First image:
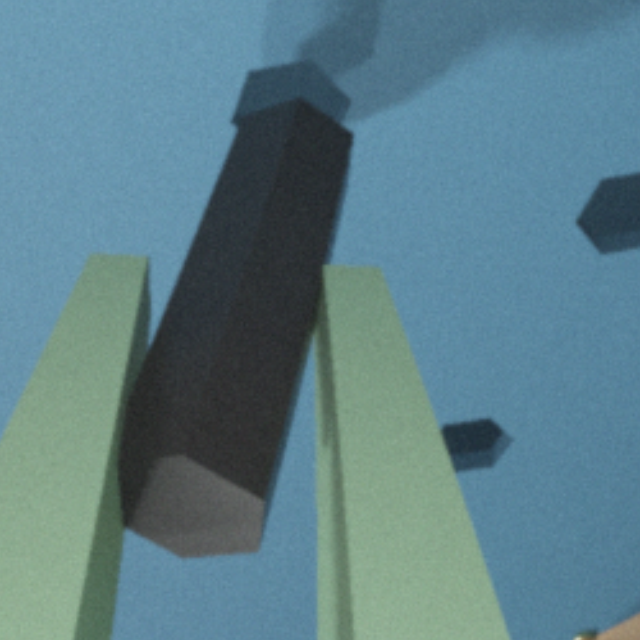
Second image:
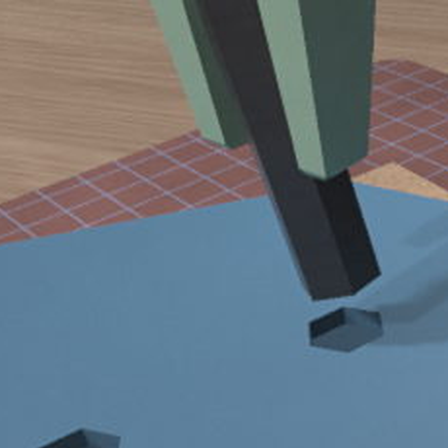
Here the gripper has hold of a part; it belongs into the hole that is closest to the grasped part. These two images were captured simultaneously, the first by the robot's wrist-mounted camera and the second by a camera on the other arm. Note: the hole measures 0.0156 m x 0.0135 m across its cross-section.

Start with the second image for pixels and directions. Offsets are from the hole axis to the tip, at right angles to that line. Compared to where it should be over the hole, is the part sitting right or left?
right
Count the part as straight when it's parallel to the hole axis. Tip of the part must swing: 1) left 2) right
1
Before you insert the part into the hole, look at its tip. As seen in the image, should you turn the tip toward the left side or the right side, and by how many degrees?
The left side, 8.3 degrees
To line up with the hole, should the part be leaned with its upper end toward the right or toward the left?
Its upper end should be leaned toward the right.
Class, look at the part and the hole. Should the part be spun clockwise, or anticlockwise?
clockwise
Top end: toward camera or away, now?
away
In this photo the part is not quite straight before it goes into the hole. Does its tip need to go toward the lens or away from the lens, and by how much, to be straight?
Away from the lens, 6.5°
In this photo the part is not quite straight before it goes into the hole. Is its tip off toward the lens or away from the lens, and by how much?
Toward the lens, 6.5°
